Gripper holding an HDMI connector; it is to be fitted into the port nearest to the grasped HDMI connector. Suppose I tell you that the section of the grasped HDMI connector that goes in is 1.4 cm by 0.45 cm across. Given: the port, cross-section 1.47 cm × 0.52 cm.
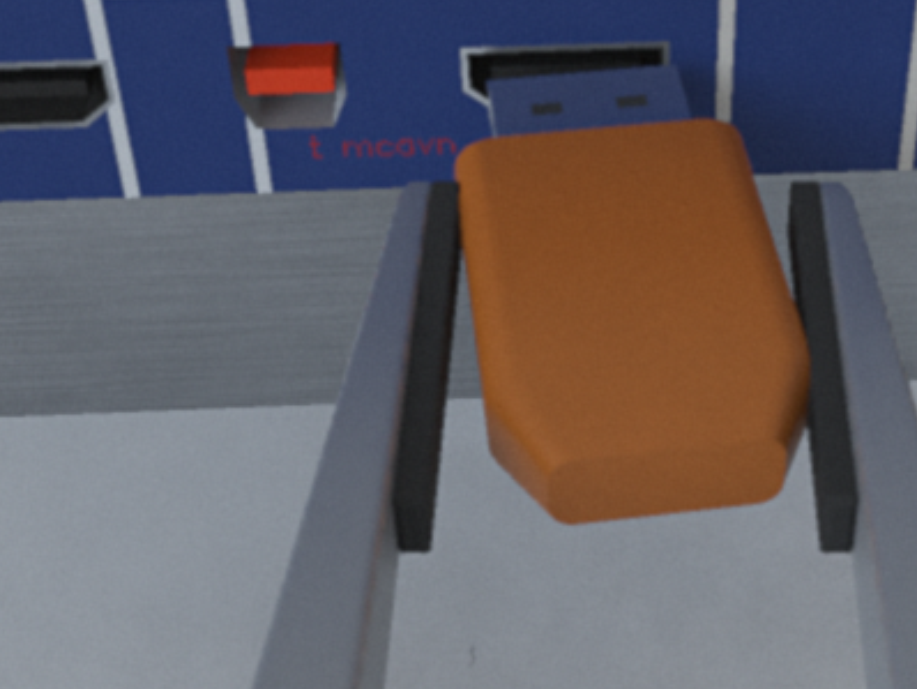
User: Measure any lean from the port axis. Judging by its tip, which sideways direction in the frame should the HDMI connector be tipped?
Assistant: Right
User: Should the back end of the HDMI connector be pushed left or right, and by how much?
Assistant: Left, 5.1°
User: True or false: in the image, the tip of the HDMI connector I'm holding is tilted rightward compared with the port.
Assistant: False
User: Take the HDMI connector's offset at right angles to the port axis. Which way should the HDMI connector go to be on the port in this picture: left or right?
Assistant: left
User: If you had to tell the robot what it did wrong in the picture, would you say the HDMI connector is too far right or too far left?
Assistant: I'd say it's too far right.
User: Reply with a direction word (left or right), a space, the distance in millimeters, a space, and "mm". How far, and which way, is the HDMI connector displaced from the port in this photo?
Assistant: right 1.1 mm
